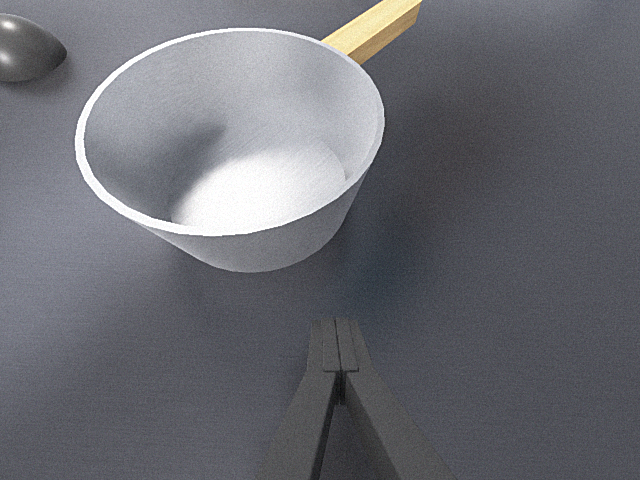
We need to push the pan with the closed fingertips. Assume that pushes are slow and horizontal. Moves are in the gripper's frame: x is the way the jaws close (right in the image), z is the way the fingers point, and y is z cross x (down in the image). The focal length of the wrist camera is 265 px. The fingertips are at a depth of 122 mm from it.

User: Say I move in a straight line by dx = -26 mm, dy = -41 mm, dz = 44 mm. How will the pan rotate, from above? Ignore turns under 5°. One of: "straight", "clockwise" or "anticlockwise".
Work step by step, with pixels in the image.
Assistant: The push goes from [334, 332] to [284, 220].
In the image, it goes mostly up.
The center of mass is at [259, 157]. Projected to the push's height, it's at [258, 153].
The push's line passes through the center of mass.
Pushing up, through the center of mass, slides it with almost no turn.
Answer: straight

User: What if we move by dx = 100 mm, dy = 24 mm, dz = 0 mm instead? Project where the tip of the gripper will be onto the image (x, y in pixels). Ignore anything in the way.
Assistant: [531, 370]

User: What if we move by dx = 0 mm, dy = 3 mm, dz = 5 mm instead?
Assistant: [333, 332]

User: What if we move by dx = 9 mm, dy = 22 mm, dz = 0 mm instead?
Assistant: [351, 370]

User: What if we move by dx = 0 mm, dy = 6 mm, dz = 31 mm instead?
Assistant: [329, 304]

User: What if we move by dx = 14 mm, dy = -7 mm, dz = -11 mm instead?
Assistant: [370, 336]
